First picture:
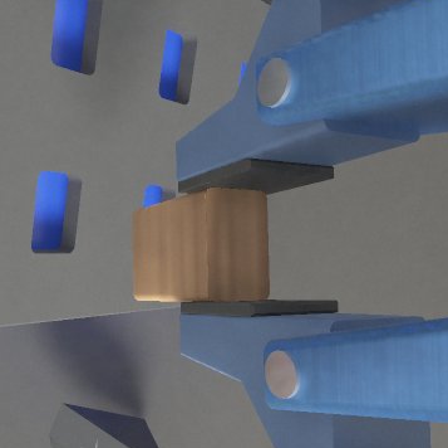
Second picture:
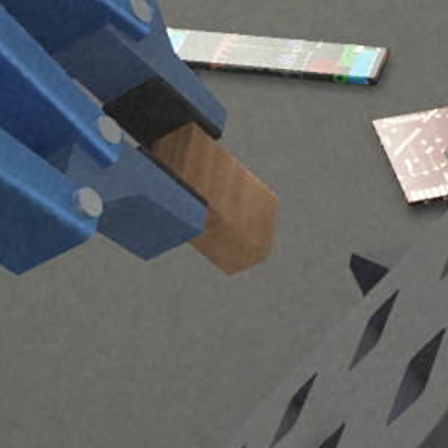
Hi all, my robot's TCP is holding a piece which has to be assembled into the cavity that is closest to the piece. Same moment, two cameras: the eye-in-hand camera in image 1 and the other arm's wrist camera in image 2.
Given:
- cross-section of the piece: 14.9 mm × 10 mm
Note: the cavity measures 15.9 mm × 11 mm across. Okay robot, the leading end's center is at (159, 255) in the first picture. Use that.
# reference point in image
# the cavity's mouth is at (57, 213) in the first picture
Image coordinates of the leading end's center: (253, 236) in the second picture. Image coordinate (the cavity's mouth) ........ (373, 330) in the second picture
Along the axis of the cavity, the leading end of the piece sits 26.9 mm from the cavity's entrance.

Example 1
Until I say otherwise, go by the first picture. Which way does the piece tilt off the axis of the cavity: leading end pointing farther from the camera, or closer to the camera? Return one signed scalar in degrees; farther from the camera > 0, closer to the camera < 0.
+23

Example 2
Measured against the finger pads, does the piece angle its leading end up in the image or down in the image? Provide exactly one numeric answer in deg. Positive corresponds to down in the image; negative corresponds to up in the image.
0

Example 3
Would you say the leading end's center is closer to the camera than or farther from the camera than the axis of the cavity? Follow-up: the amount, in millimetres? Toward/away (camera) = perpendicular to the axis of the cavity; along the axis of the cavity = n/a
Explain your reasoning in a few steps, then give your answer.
The first picture: leading end at (159, 255), cavity at (57, 213)
The second picture: leading end at (253, 236), cavity at (373, 330)
Let g be the gap along the axis, d the offset away from the first picture's camera, and s the offset downward in the first picture
s ≈ 3.2 mm
In the first picture it looks 17.9 mm out along the axis: 0.64 g + 0.77 d - 0.02 s = 17.9
In the second picture it looks 27.0 mm out along the axis: 0.98 g + 0.16 d + 0.13 s = 27.0
Solving: g = 27.0 mm, d = 0.9 mm
So: 0.9 mm farther

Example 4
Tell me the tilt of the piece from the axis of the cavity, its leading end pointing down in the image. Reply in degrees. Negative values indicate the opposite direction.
+10

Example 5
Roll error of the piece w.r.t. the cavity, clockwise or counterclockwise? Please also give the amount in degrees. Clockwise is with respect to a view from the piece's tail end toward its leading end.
1 deg counterclockwise

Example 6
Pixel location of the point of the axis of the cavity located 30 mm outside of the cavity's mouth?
(174, 238)

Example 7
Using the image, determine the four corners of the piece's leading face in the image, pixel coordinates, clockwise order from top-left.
(131, 209), (184, 212), (186, 299), (133, 300)

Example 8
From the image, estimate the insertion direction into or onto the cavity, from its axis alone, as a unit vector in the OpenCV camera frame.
[-0.72, -0.20, 0.67]

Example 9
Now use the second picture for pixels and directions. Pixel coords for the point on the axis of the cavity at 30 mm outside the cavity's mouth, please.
(234, 236)

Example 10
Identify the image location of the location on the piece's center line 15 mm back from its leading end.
(195, 186)

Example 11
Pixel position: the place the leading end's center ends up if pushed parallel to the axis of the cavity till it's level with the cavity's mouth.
(376, 319)

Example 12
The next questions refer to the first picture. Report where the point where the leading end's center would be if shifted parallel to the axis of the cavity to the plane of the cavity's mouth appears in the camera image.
(57, 230)
